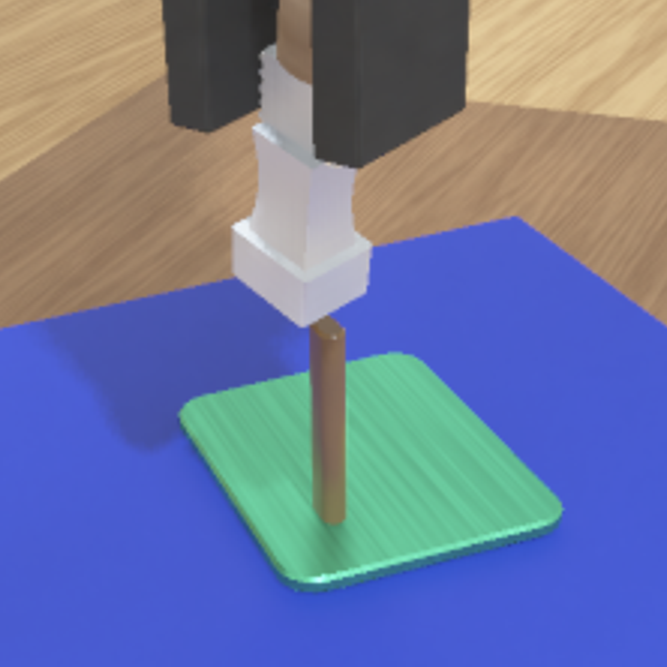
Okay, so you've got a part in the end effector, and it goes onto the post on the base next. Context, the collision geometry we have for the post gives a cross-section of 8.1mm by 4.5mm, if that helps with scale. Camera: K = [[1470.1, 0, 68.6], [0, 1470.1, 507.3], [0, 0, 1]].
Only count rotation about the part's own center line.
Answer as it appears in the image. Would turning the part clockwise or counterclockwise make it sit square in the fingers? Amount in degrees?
Counterclockwise, 11.8°
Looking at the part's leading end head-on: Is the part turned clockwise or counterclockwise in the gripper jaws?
Counterclockwise
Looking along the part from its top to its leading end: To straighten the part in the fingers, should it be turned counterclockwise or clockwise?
Counterclockwise
